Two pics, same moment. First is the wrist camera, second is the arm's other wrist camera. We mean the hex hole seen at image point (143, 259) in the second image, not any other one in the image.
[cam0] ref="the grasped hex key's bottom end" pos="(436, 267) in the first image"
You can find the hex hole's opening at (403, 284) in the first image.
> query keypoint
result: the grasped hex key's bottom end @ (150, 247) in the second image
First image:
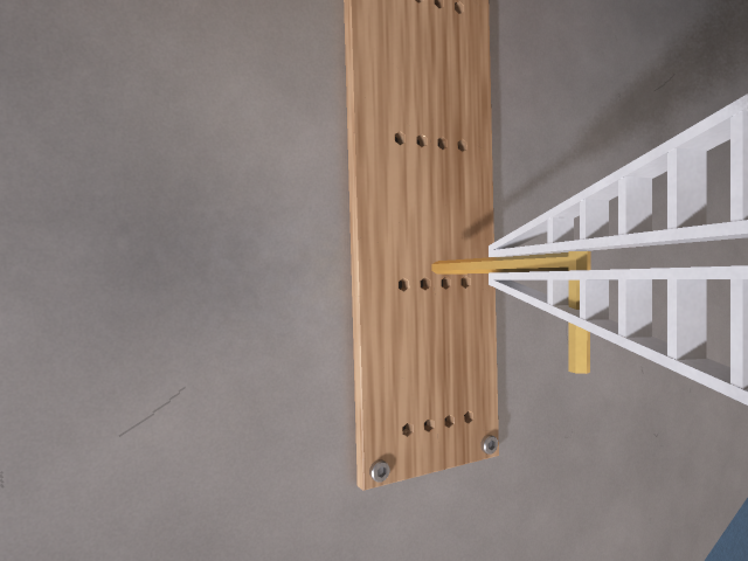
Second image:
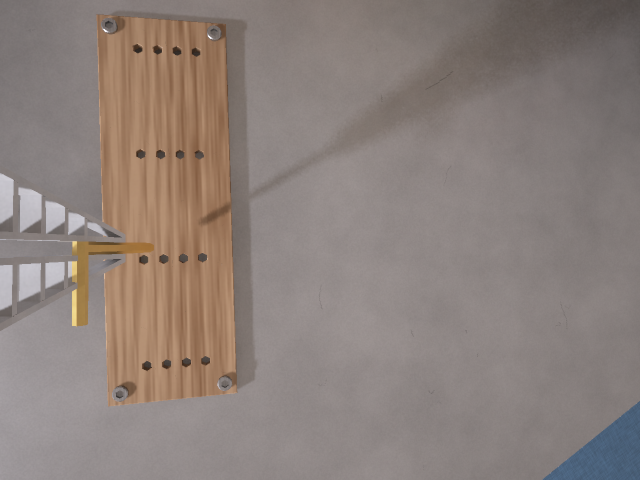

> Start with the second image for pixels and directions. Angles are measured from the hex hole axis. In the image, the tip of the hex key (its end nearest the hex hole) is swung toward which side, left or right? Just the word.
right
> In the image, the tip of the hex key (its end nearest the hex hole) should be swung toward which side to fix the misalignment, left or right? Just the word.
left
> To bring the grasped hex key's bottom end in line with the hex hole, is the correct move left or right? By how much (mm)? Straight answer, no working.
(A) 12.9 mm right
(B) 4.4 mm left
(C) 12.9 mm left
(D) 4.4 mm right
B
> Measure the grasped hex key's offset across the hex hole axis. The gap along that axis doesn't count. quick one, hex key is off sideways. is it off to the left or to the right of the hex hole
to the right
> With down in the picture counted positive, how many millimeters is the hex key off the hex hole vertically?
-5.4 mm
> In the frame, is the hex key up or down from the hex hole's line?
It's up from the line in the frame.
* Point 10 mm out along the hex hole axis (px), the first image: (421, 285)
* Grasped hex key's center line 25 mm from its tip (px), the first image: (479, 265)
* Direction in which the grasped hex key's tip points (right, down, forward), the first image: [-0.34, -0.01, 0.94]
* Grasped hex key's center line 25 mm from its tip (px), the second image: (128, 247)
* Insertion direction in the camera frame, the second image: [-0.22, 0.01, 0.98]
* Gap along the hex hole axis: 12.1 mm
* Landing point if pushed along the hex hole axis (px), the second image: (154, 247)
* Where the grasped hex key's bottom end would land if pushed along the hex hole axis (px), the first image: (415, 268)
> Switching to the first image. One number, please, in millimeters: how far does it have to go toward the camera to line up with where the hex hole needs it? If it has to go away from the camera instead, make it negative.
+4.5 mm
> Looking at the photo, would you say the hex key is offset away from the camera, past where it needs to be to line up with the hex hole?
Yes
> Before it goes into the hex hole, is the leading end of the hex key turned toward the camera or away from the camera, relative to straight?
away
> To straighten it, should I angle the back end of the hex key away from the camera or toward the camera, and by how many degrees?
Away from the camera, 9 degrees
